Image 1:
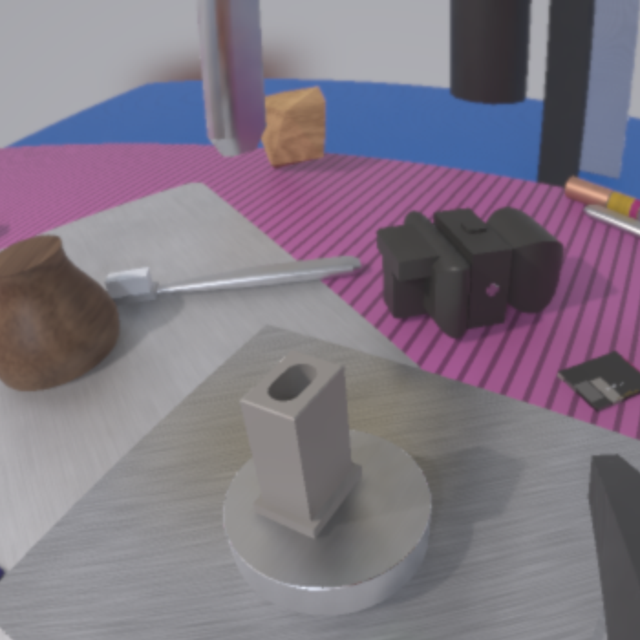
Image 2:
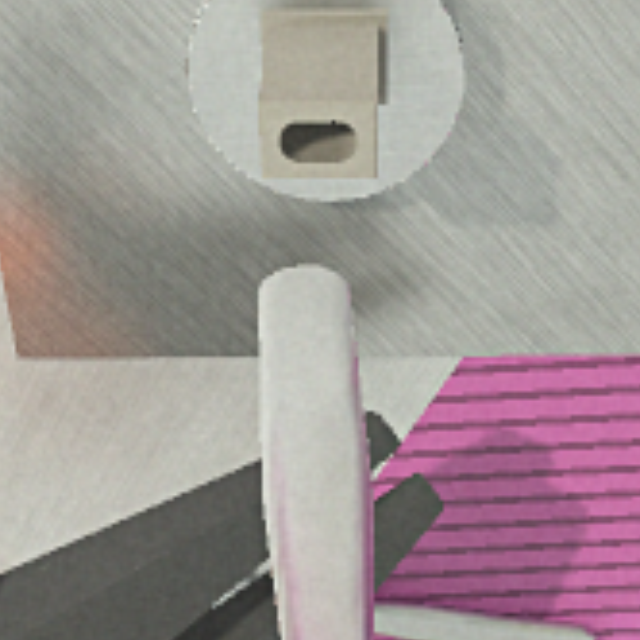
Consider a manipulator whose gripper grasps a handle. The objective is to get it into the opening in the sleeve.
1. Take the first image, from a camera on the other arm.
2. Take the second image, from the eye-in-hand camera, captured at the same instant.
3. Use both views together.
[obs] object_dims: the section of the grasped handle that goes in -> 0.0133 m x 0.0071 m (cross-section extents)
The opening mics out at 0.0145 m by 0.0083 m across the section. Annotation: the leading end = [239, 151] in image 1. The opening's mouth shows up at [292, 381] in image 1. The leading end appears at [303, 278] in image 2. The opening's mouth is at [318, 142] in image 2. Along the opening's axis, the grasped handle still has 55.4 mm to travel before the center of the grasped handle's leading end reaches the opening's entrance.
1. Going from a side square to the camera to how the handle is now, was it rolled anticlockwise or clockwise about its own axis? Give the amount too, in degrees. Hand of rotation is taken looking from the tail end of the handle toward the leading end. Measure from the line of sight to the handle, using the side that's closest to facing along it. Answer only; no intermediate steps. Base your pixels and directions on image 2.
2° clockwise

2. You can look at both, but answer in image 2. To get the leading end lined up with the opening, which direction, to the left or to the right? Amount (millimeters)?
1 mm right

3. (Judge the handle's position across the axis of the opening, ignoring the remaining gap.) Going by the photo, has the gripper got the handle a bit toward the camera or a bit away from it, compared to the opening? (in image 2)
A bit toward the camera, 5 mm.

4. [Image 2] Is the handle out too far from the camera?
No

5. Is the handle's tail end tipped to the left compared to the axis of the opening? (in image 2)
No

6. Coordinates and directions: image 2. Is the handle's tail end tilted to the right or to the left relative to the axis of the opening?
Right

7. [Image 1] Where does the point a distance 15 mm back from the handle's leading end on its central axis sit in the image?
[233, 75]

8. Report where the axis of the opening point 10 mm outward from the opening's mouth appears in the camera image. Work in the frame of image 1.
[287, 347]

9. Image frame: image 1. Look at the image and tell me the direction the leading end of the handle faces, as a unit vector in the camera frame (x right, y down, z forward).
[0.01, 0.76, 0.65]

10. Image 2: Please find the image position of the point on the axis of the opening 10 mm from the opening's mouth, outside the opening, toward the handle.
[316, 167]

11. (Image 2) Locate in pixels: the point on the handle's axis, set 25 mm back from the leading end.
[309, 377]

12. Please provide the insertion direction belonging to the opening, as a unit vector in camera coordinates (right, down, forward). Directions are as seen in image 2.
[0.00, -0.58, 0.81]

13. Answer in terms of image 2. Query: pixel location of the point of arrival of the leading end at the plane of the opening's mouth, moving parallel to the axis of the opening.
[317, 115]

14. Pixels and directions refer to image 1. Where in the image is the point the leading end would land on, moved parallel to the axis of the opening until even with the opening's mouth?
[274, 375]

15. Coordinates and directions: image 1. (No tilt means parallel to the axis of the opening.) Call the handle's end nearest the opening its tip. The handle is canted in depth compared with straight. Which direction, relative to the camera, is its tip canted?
Toward the camera

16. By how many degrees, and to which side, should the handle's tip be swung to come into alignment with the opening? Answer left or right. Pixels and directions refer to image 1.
3 degrees, right

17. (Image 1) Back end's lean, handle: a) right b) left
a
